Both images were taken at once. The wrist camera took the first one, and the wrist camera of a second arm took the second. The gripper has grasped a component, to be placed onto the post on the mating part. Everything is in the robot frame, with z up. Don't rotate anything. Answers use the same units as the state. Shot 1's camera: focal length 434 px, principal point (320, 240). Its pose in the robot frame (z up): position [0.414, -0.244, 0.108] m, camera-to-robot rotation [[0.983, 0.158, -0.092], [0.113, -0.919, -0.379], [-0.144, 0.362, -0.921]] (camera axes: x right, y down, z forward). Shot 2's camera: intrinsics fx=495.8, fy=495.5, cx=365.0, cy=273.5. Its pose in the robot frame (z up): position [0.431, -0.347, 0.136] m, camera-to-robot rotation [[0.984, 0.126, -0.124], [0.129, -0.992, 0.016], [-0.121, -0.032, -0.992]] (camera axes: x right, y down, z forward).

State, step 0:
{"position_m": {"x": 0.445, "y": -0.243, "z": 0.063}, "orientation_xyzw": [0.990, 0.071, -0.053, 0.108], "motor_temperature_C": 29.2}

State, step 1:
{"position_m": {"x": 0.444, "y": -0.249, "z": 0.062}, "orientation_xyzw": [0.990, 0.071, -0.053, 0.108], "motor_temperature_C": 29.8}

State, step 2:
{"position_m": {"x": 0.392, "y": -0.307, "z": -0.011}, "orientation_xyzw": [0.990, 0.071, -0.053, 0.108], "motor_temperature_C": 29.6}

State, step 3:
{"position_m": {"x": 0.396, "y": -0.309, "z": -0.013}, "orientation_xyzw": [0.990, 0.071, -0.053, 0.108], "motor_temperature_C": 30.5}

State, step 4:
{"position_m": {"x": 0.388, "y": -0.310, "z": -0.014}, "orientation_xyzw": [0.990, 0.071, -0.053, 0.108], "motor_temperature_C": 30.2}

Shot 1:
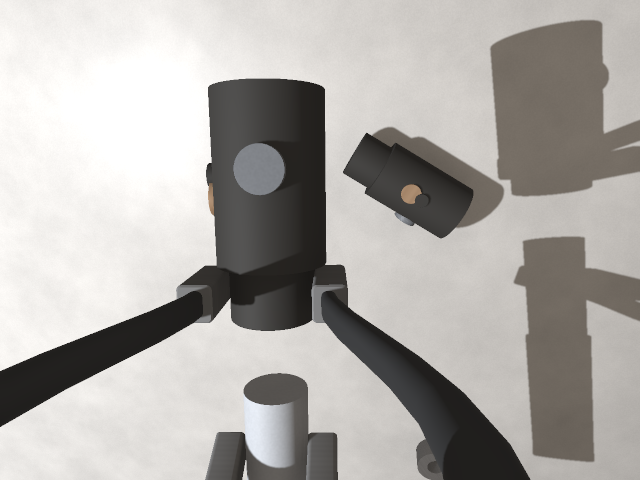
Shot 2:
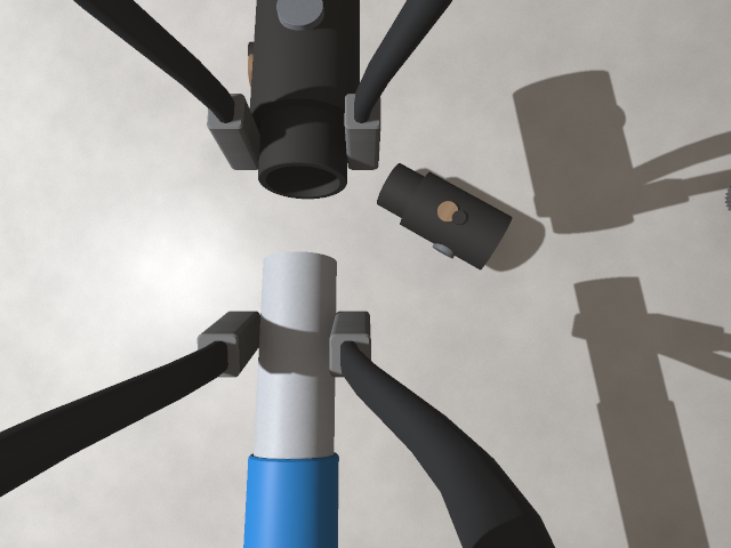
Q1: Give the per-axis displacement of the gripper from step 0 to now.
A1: {"x": -0.057, "y": -0.067, "z": -0.077}
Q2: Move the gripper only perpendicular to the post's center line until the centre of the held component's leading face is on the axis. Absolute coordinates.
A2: {"x": 0.388, "y": -0.310, "z": -0.014}
